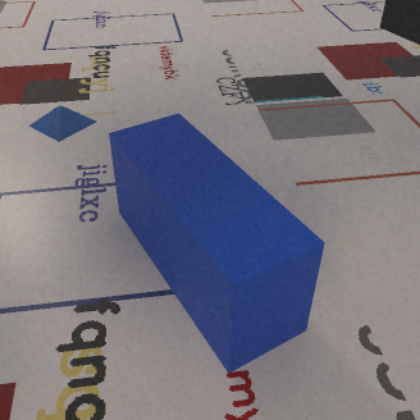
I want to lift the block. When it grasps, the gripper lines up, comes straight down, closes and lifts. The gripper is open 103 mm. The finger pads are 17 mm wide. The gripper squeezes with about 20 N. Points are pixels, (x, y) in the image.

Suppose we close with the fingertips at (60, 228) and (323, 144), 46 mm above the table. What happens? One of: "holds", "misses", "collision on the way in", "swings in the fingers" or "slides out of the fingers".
misses
